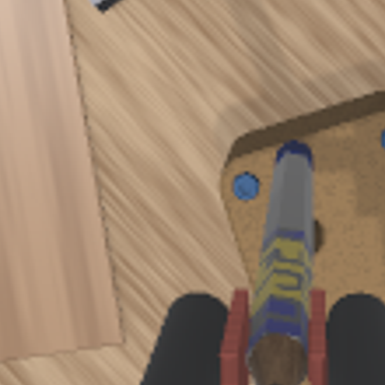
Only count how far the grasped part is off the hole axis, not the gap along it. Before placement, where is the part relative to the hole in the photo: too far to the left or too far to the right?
It's too far to the left.

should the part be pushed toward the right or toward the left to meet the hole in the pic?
toward the right

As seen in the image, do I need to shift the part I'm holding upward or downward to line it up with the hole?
downward

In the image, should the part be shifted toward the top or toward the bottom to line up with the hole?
Toward the bottom

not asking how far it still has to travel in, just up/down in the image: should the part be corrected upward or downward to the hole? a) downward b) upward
a
